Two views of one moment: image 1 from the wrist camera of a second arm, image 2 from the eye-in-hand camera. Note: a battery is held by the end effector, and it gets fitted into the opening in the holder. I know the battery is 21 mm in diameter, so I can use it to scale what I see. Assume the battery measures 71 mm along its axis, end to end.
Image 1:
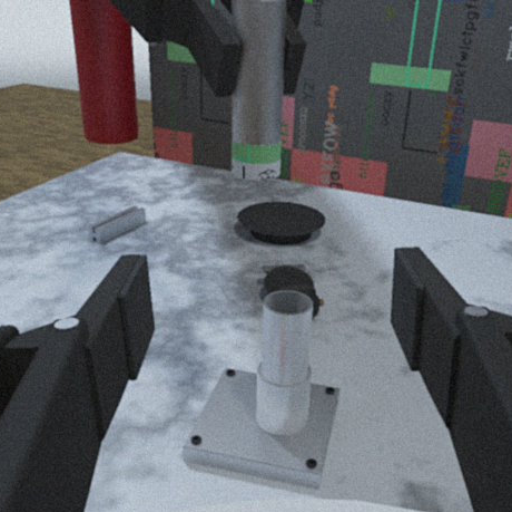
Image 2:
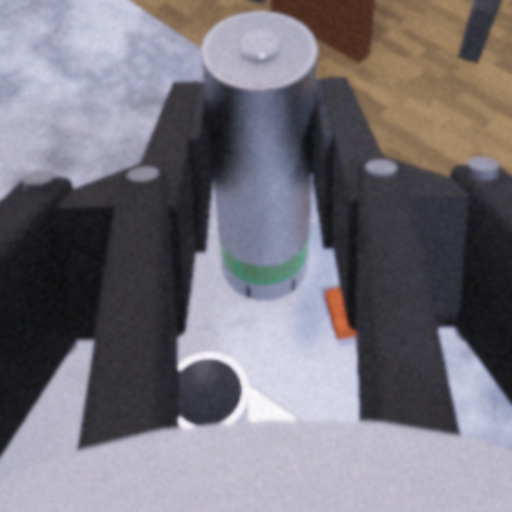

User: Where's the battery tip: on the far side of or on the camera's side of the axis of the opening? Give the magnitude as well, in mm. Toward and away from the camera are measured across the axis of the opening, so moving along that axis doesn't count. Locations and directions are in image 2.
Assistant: Camera's side, 3 mm
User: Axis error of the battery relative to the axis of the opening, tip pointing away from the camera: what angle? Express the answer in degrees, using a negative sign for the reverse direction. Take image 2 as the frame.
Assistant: 1
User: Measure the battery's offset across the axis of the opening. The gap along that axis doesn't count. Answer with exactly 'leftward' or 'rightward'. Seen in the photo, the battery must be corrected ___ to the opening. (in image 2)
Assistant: leftward
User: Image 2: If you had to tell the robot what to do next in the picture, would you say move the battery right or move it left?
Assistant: I'd say move it left.
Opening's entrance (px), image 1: [288, 302]
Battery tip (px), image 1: [256, 173]
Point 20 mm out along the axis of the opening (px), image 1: [290, 267]
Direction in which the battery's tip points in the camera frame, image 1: [-0.04, 0.89, 0.45]
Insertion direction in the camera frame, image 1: [-0.05, 0.89, 0.46]
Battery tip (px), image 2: [264, 263]
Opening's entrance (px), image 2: [206, 391]
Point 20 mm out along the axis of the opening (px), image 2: [202, 359]
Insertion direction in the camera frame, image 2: [0.00, 0.70, 0.71]
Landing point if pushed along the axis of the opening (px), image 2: [268, 392]
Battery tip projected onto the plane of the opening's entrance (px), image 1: [252, 308]
